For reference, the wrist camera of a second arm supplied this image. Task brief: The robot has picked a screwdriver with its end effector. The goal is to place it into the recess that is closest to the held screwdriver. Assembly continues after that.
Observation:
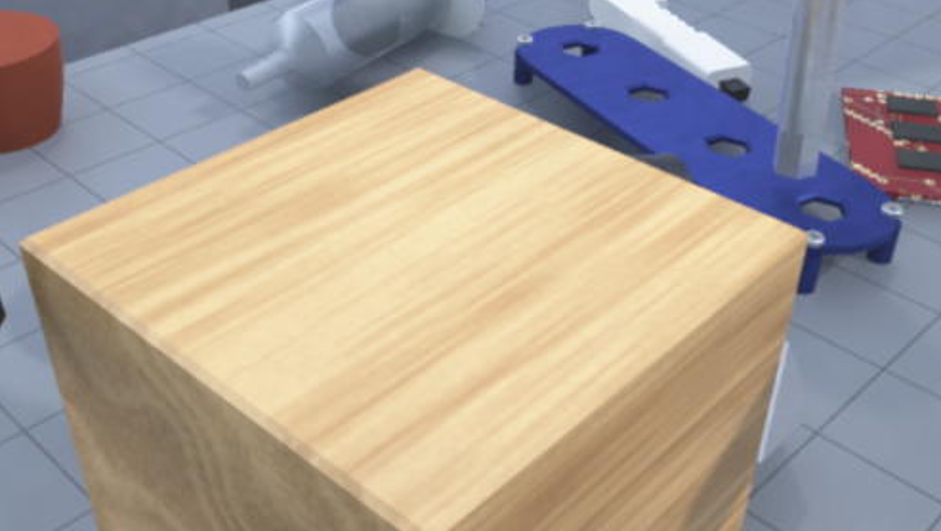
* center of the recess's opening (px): [822, 206]
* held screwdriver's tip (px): [793, 171]
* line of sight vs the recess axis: 60 degrees
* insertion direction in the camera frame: [-0.02, 0.81, 0.59]
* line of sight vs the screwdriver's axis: 64 degrees
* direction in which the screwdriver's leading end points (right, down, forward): [0.02, 0.84, 0.54]

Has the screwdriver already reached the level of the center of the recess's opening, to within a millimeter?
no

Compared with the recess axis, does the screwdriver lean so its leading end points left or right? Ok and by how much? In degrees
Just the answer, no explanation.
right, 3 degrees

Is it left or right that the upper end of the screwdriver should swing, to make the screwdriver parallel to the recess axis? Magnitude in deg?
right, 3 degrees

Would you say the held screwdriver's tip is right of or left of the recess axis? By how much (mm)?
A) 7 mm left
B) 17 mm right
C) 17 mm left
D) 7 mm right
A

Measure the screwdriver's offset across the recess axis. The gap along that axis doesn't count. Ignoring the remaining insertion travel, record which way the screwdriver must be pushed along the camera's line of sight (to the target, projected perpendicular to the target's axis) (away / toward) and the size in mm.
Toward, 3 mm

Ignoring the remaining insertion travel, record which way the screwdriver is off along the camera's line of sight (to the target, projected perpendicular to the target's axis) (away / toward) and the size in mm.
Away, 3 mm

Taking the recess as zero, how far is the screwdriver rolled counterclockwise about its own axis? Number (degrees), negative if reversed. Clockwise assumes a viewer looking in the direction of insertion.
-6

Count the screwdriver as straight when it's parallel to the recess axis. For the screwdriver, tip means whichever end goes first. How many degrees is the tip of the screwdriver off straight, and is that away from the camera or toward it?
2°, toward the camera
